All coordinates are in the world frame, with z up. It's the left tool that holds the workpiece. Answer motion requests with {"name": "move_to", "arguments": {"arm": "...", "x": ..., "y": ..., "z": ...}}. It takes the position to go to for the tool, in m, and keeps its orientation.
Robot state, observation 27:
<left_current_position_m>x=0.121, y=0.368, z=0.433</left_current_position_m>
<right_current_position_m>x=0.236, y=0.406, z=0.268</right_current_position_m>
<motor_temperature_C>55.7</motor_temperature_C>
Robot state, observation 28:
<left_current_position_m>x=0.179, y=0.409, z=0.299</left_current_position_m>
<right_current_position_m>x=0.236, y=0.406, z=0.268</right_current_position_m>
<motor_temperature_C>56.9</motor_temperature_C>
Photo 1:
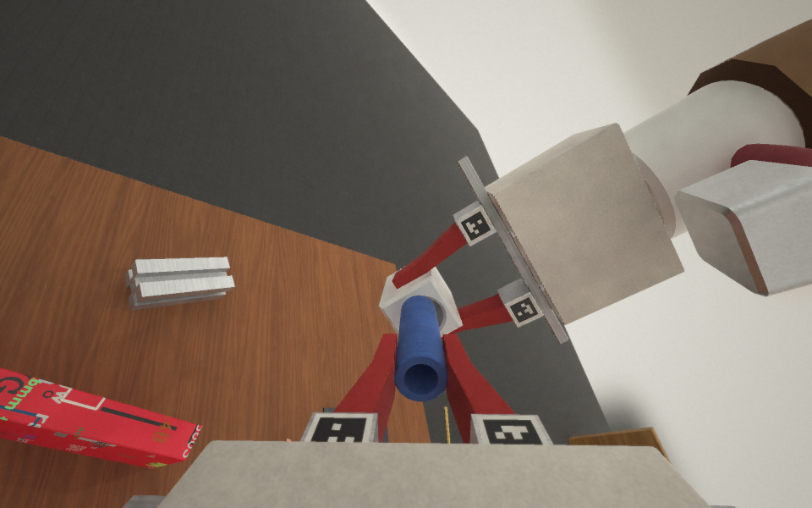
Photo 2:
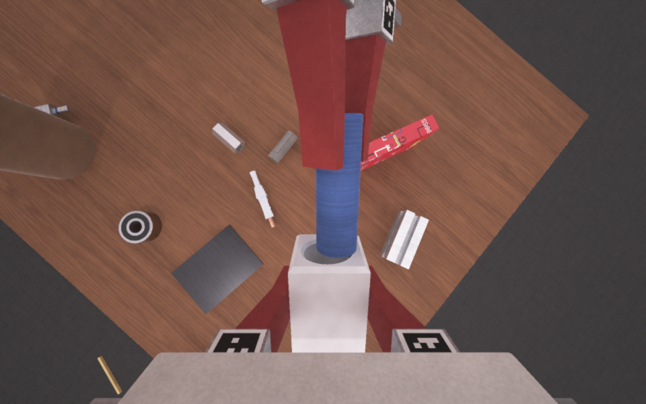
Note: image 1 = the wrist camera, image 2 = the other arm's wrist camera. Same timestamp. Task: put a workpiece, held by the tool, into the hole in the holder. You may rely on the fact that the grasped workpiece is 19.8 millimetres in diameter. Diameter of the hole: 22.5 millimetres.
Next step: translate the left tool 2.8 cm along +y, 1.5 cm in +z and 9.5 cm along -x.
{"name": "move_to", "arguments": {"arm": "left", "x": 0.084, "y": 0.437, "z": 0.314}}
